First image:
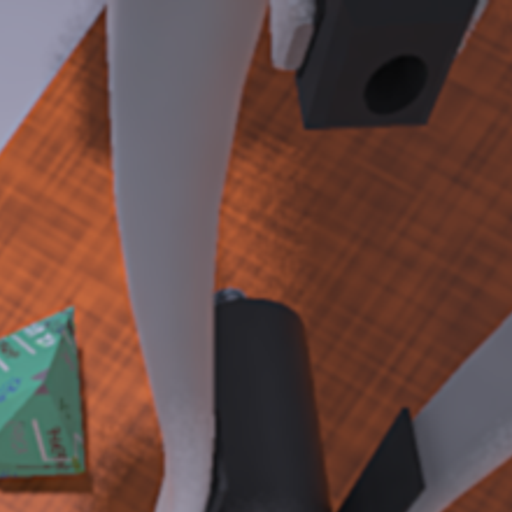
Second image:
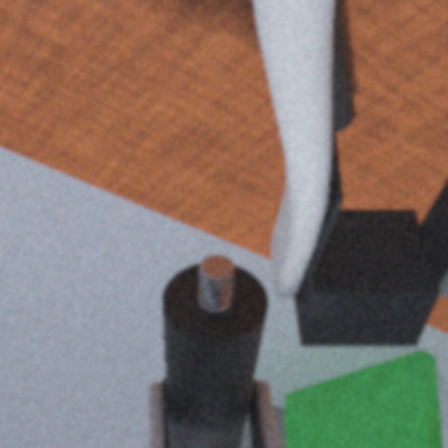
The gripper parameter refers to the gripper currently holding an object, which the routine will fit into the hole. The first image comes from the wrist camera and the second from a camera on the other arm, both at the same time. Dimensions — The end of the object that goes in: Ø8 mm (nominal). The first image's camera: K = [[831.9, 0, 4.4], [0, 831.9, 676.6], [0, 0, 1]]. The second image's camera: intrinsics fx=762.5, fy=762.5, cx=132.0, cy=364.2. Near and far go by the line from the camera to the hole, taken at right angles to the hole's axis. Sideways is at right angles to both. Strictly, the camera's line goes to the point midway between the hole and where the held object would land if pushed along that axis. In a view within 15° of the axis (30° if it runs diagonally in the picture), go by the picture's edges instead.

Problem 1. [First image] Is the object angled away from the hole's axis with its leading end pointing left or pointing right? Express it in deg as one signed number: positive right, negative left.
-1
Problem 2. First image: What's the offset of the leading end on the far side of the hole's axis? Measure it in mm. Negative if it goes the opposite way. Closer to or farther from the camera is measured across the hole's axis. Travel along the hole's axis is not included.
+15
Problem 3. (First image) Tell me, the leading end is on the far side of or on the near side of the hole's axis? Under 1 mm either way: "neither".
Far side
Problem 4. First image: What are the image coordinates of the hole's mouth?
(395, 85)
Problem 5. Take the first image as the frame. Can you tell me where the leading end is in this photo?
(224, 304)
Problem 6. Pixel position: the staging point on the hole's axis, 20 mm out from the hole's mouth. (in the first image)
(416, 177)
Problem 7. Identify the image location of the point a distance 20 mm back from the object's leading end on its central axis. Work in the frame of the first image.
(236, 394)
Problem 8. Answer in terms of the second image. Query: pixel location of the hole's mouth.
(353, 306)
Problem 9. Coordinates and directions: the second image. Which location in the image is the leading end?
(217, 266)
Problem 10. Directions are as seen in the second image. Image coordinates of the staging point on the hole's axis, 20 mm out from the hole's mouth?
(332, 370)
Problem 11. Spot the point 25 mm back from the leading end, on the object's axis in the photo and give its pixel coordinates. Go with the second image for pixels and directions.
(212, 336)
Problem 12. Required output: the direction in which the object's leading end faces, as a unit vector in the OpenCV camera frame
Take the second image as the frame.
[-0.04, -0.60, -0.80]
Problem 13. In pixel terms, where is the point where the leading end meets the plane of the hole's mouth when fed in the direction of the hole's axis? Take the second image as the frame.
(223, 209)
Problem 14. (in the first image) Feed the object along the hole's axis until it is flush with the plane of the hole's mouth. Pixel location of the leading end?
(217, 236)
